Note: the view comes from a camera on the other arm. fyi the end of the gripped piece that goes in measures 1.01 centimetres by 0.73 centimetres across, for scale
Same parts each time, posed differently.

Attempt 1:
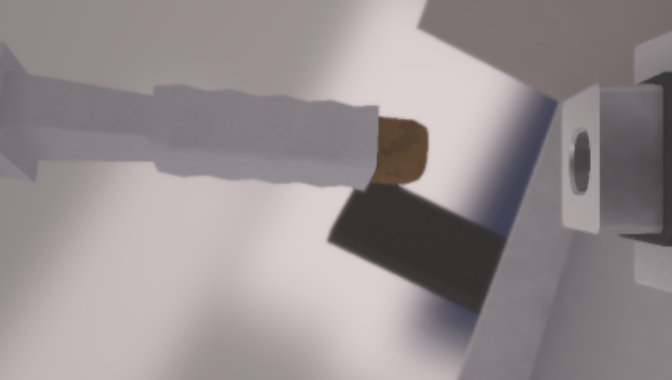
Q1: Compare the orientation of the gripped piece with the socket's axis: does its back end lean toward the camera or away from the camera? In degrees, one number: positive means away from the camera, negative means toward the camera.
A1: -9

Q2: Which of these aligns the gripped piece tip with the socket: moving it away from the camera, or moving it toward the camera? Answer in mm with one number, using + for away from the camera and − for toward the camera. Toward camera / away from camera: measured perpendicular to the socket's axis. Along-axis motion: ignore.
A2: -3.1

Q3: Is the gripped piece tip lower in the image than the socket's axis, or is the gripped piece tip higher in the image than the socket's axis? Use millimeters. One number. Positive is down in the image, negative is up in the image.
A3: -0.8
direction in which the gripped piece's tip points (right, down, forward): [0.96, 0.08, 0.27]
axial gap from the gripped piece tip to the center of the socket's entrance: 19.7 mm

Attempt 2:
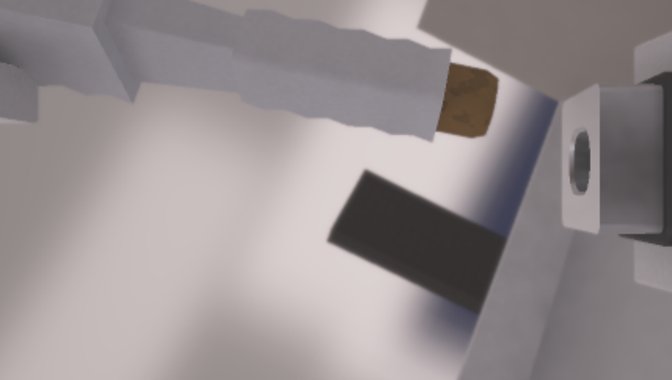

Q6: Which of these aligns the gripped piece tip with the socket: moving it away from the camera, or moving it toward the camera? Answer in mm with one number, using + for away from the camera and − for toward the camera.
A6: -3.1

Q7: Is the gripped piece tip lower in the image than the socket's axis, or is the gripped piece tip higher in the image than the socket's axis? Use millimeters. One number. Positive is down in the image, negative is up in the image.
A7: -6.8
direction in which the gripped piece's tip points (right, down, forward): [0.98, 0.19, 0.11]
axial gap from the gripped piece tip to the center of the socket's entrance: 10.8 mm

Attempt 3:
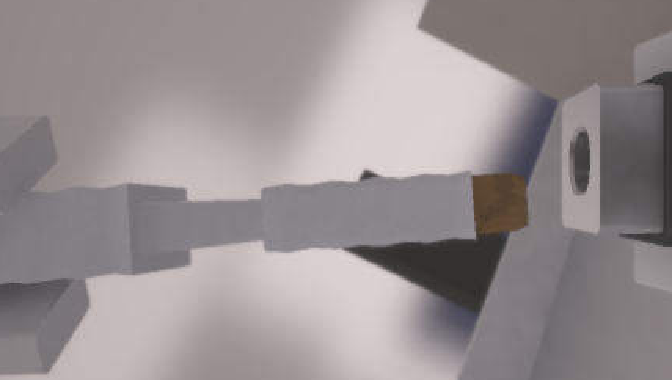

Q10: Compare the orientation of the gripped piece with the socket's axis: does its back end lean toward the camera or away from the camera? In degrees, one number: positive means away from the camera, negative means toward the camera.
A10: 5

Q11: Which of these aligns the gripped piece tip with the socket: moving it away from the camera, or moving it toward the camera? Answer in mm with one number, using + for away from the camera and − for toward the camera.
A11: 0.1

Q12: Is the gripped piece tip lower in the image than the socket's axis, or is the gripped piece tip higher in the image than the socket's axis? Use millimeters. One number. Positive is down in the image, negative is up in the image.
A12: 5.0
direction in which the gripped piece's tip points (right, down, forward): [1.00, -0.07, 0.02]
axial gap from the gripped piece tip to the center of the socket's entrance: 6.9 mm

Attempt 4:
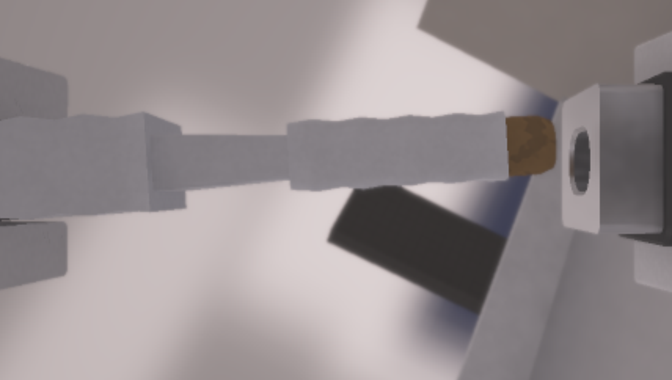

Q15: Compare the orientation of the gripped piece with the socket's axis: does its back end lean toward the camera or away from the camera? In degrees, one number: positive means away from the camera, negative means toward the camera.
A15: -4

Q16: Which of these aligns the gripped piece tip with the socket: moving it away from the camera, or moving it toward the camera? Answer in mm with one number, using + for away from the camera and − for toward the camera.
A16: -0.2

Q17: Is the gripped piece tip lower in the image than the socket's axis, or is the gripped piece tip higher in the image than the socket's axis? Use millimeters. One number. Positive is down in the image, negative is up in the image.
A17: -2.0
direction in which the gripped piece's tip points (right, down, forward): [0.98, -0.06, 0.18]
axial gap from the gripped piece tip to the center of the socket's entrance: 4.0 mm

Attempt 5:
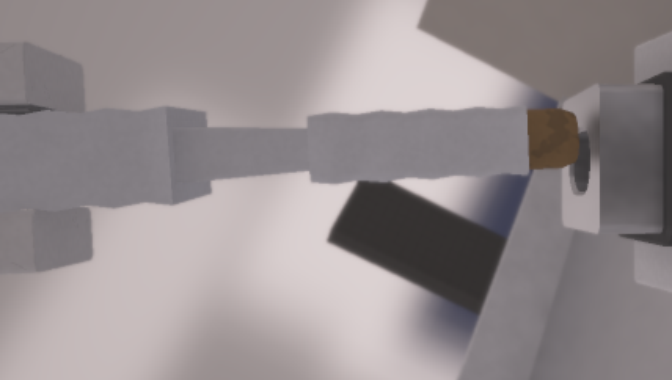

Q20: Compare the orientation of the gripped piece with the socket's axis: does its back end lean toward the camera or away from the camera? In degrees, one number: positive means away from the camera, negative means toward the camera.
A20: -1

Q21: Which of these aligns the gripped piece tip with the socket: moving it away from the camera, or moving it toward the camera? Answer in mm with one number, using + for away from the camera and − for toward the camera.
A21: 1.4

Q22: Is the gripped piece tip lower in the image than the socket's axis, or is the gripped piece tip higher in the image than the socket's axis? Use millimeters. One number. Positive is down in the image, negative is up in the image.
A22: -3.0
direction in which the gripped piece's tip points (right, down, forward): [0.99, -0.05, 0.12]
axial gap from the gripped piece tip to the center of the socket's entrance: 1.5 mm

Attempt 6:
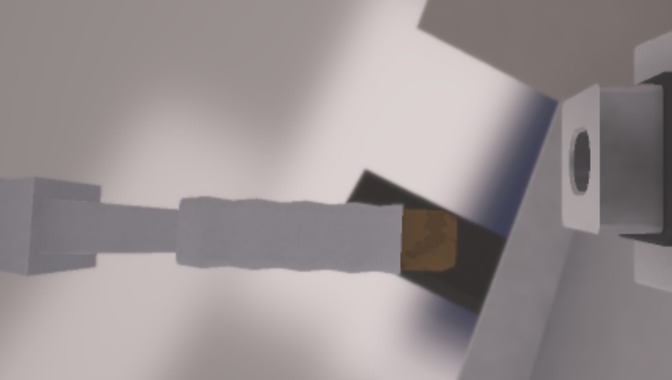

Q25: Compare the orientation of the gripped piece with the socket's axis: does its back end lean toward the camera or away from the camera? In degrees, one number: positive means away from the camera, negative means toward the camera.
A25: 0

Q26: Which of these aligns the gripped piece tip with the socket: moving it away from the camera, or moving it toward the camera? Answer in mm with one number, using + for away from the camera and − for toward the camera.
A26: 0.5

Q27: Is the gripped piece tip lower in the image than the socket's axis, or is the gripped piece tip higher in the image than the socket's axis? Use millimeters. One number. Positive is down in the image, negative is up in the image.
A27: 9.9
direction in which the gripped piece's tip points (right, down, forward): [0.99, 0.05, 0.10]
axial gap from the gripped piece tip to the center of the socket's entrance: 15.8 mm

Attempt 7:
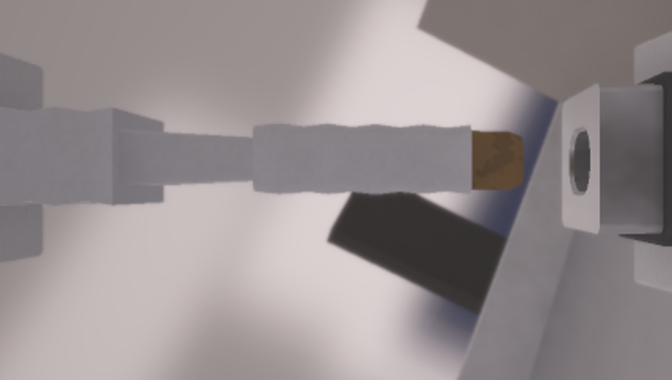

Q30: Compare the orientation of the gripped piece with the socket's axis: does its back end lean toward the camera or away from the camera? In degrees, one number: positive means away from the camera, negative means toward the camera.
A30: 0

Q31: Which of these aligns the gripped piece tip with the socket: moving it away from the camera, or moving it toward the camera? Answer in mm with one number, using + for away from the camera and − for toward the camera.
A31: 0.0

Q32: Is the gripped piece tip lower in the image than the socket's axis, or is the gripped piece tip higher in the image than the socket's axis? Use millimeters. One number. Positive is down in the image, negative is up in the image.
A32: 0.0
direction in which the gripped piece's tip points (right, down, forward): [0.99, 0.00, 0.11]
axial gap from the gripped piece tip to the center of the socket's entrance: 7.7 mm

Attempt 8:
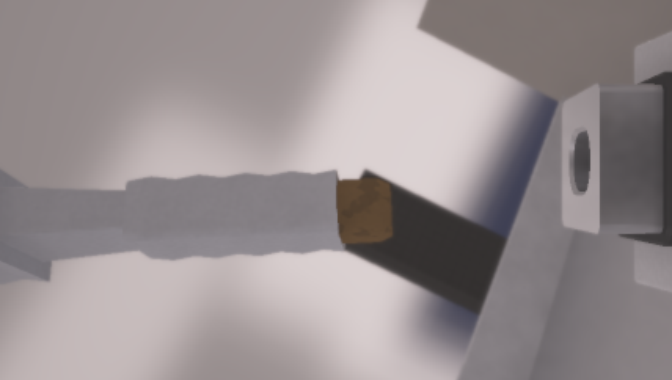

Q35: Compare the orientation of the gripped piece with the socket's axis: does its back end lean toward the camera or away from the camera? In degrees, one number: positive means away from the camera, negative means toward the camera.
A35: 0

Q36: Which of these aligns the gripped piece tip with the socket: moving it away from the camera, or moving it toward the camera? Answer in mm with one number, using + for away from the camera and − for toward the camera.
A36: -5.5

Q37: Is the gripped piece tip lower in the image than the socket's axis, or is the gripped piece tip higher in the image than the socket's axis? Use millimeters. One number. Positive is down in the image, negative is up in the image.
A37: 6.2
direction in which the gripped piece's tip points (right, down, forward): [0.99, -0.04, 0.11]
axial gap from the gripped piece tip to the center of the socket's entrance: 23.6 mm
